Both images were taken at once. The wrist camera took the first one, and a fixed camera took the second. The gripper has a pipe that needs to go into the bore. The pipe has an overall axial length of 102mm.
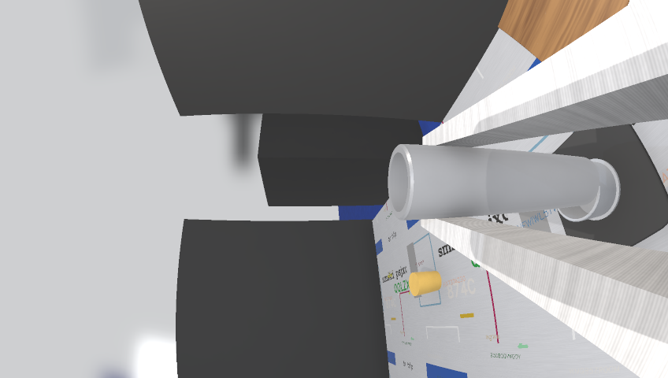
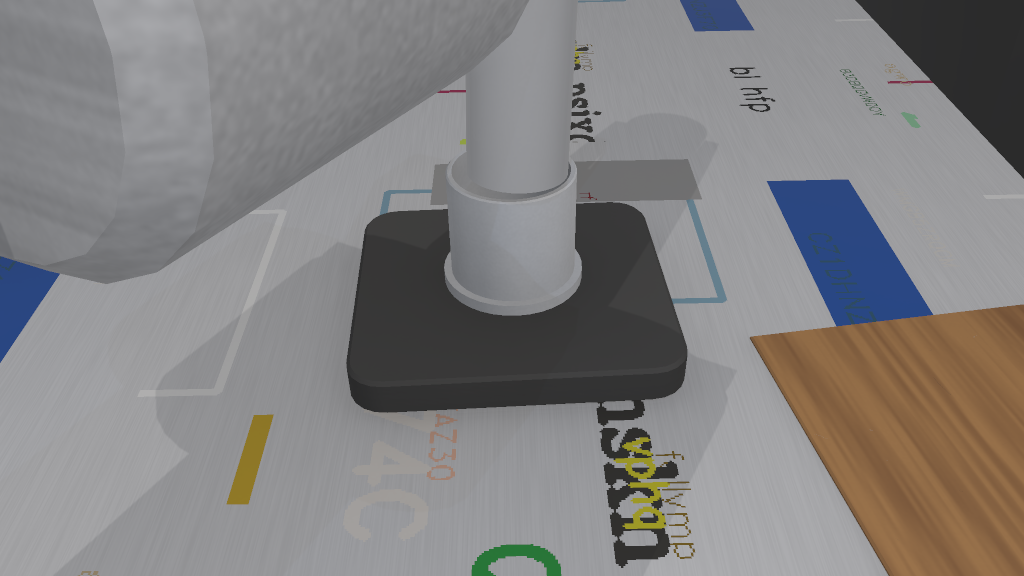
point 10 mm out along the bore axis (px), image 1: [566, 191]
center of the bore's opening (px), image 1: [574, 190]
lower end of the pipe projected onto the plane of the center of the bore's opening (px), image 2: [517, 184]
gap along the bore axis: 3.7 mm
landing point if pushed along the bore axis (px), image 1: [584, 181]
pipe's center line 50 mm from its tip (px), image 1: [519, 181]
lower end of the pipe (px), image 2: [517, 170]
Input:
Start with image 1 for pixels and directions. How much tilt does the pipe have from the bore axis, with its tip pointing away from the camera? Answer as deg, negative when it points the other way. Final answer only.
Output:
-4
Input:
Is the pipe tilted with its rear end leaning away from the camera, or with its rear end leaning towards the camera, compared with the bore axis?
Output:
away
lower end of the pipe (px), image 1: [581, 181]
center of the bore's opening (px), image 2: [511, 168]
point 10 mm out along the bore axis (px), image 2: [510, 132]
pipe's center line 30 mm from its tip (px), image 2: [520, 45]
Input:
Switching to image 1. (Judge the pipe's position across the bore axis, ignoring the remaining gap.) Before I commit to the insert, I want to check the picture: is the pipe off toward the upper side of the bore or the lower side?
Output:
It's off toward the upper side in the picture.
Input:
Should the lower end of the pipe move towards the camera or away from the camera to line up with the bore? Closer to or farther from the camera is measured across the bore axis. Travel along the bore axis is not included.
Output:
away
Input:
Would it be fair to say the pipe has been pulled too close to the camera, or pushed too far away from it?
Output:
pulled
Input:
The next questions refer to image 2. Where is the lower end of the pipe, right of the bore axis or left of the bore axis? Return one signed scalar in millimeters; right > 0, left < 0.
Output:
1.5
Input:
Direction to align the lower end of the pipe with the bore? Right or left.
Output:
left
